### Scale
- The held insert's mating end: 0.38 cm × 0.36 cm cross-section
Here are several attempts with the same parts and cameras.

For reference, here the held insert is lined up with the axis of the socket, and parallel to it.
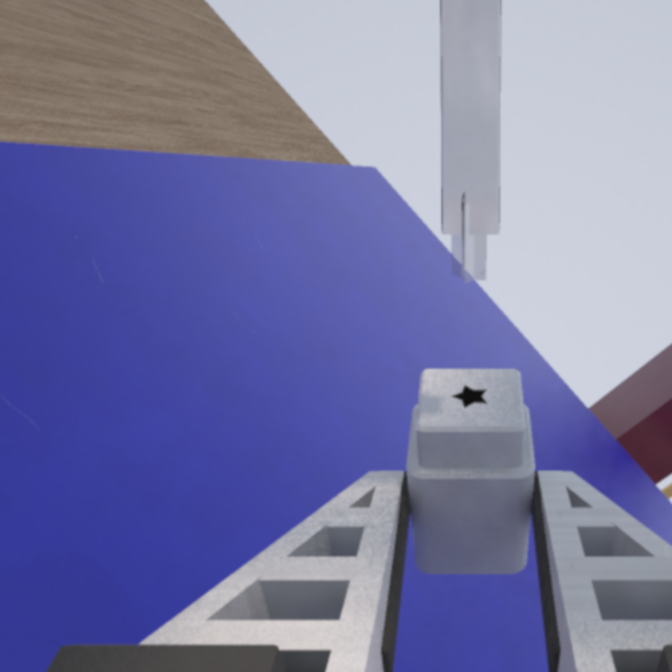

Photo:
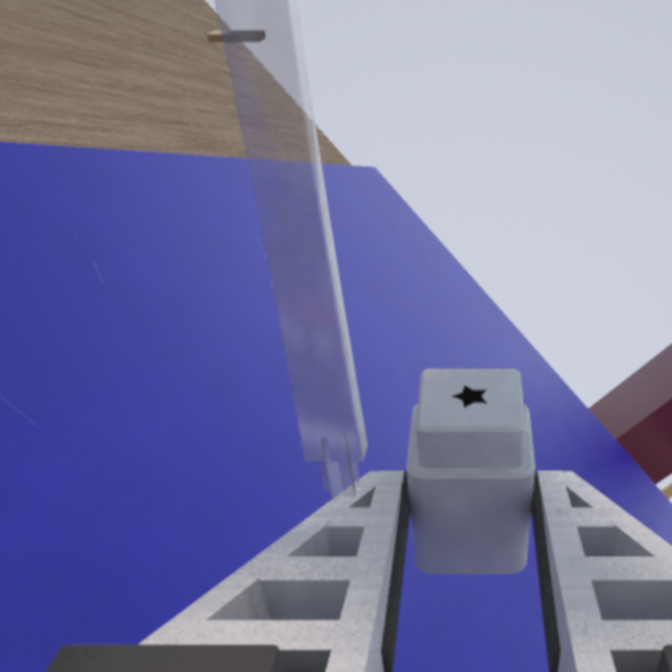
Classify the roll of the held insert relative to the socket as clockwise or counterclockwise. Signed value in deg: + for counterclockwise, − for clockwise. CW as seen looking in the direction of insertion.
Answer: -2.2
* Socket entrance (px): (470, 396)

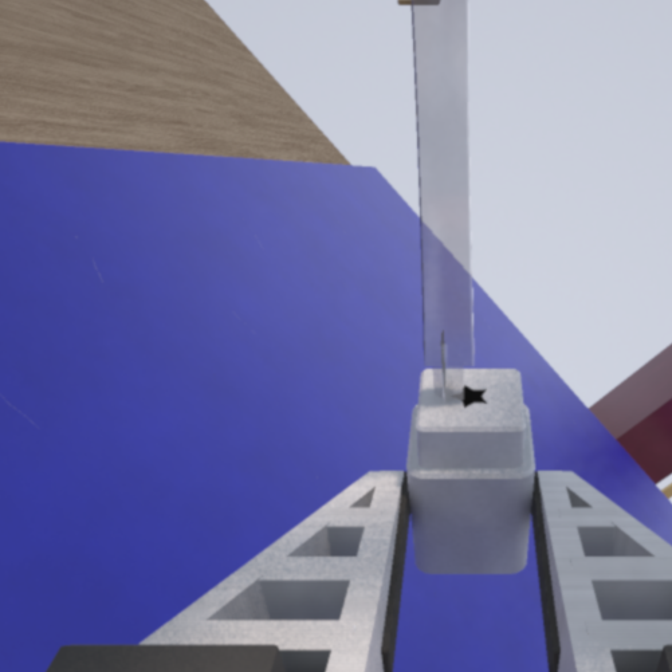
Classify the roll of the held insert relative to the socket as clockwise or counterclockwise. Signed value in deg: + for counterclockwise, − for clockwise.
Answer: -0.2
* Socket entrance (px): (470, 396)

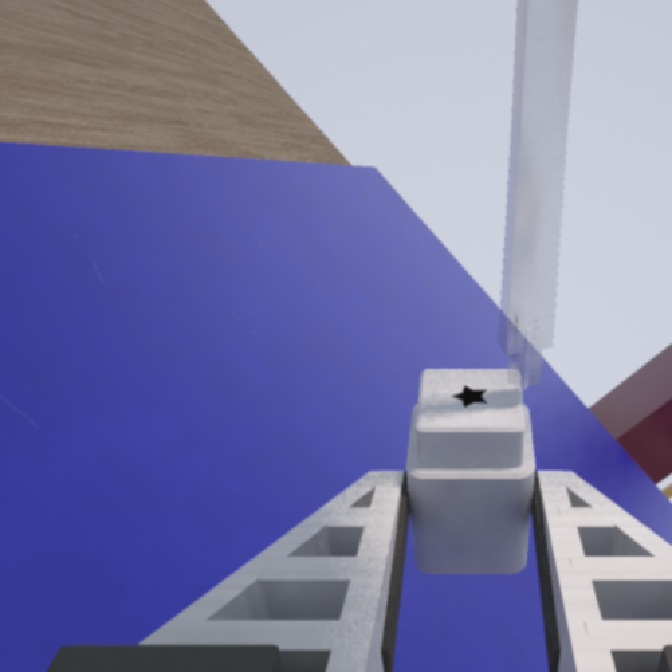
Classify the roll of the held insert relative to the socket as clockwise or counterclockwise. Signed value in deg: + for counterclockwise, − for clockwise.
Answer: +16.6
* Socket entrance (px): (470, 396)

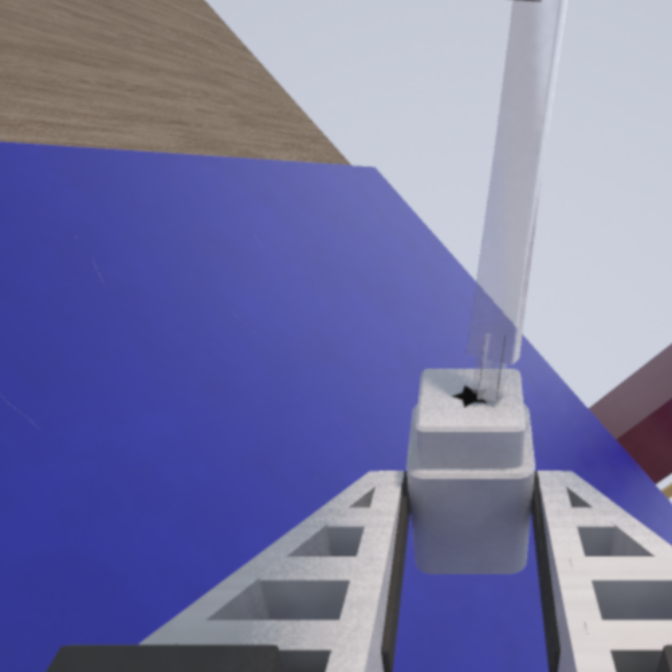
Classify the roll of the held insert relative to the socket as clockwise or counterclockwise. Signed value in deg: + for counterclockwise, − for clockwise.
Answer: -21.4
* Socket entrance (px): (470, 396)

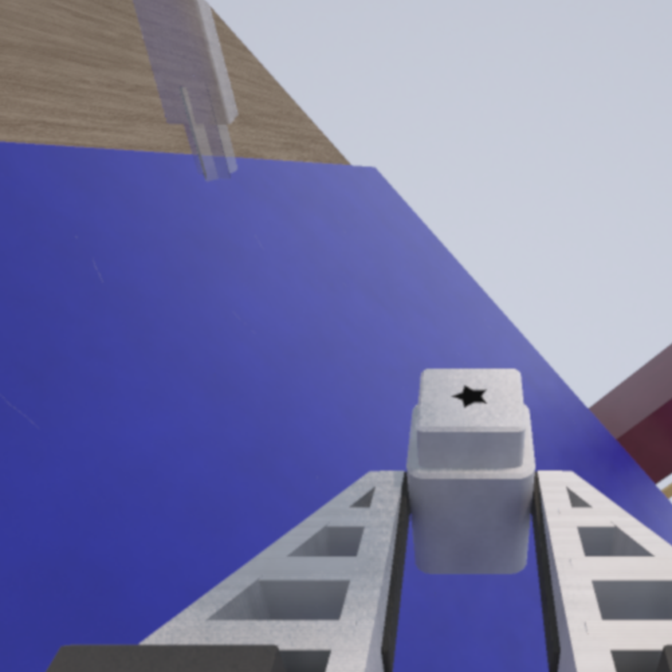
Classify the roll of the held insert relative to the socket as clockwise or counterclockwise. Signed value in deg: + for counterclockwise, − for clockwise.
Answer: -1.7
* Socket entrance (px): (470, 396)

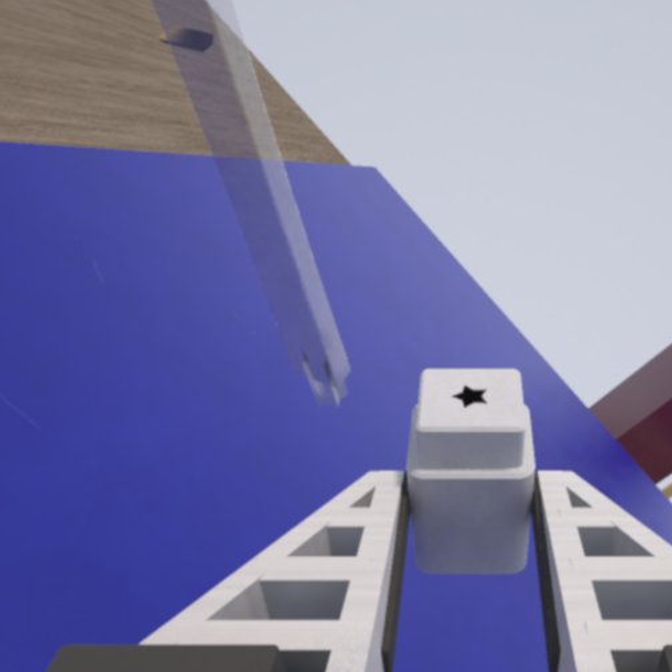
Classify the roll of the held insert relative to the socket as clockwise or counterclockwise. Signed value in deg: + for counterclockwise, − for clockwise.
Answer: -24.0
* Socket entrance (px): (470, 396)

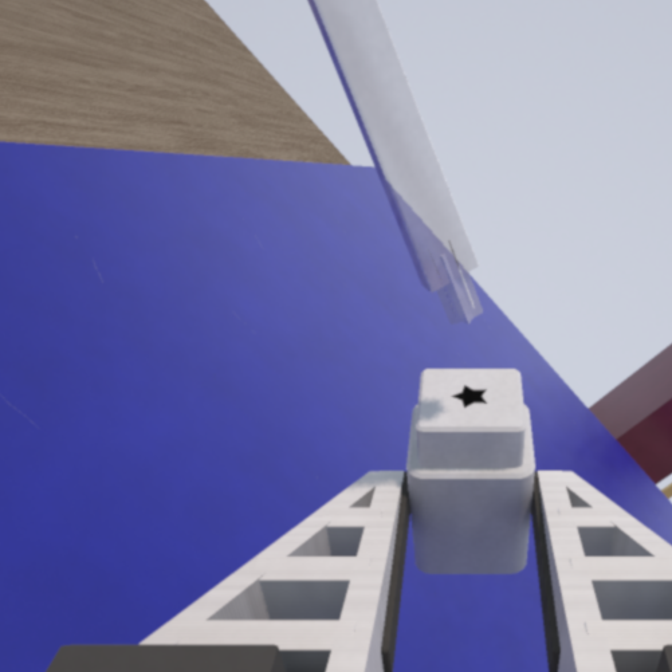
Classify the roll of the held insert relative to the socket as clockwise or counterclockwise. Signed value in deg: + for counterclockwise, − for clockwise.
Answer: +27.2
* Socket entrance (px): (470, 396)
